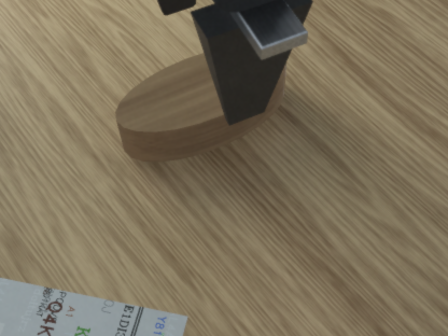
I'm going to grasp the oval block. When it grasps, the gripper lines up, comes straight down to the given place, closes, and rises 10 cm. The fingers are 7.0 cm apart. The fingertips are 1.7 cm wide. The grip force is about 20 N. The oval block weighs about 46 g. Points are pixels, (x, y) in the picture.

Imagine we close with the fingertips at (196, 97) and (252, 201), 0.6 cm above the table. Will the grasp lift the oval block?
No.
